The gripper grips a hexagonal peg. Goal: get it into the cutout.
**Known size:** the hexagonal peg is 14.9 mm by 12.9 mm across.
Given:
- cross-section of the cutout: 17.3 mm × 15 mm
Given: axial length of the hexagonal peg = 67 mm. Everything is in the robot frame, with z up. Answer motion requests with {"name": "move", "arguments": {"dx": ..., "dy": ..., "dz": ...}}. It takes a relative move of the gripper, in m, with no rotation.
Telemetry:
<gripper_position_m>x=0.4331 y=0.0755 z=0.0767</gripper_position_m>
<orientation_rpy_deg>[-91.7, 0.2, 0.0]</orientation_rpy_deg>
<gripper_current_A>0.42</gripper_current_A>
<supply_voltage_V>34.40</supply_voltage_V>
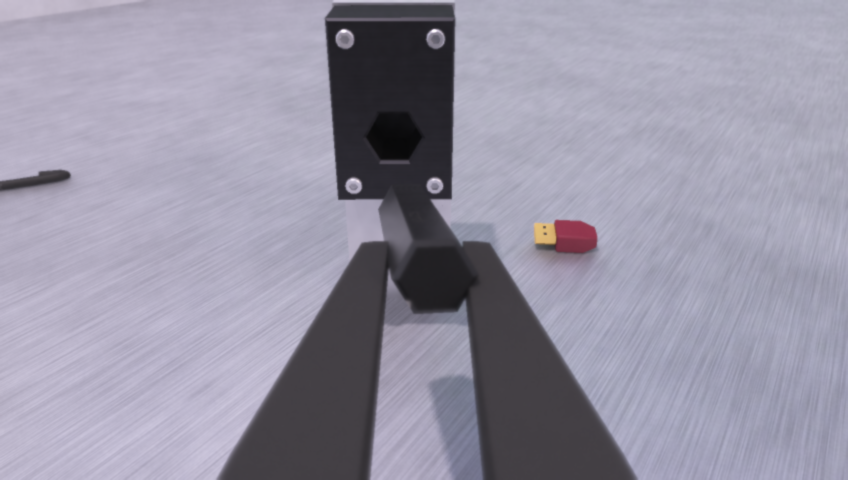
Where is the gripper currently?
x=0.4331 y=0.0755 z=0.0767
